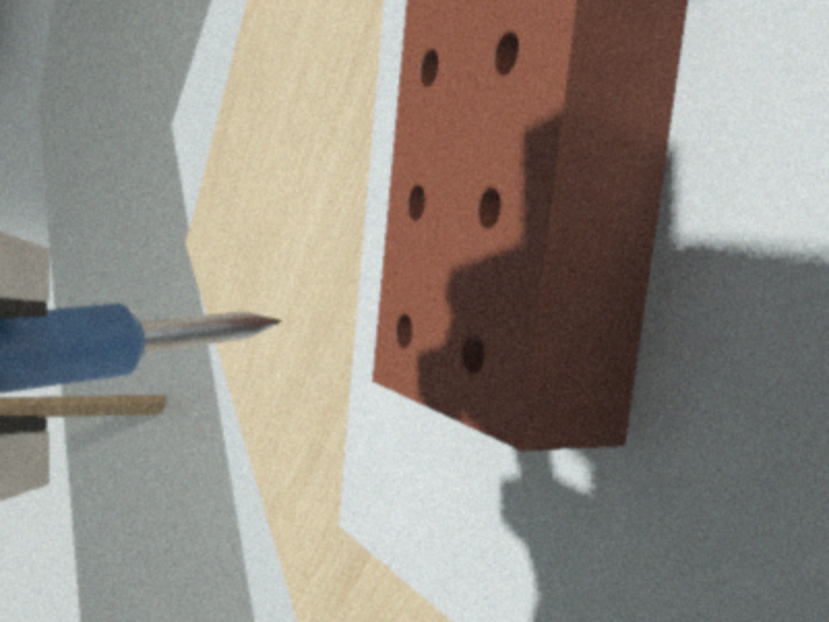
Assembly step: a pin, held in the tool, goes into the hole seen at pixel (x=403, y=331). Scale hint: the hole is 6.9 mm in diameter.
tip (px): (280, 321)
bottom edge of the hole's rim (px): (402, 348)
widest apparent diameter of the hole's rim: 35 px
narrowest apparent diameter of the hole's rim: 17 px
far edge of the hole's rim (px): (394, 330)
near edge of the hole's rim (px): (411, 331)
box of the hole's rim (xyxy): [394, 313, 411, 348]
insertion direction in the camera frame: [0.89, 0.00, 0.46]
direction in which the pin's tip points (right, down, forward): [0.74, -0.13, 0.66]
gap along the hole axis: 32 mm
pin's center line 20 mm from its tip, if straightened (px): (160, 318)
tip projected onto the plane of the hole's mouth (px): (444, 325)
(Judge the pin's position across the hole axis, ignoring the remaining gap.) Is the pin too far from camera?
No
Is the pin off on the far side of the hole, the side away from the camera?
No
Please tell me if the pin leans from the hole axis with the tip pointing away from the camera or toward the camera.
away
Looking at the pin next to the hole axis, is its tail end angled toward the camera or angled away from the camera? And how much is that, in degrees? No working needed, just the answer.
15° toward
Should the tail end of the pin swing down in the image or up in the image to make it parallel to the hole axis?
up
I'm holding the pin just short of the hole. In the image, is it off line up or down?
up
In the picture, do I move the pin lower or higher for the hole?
Move it lower in the picture.
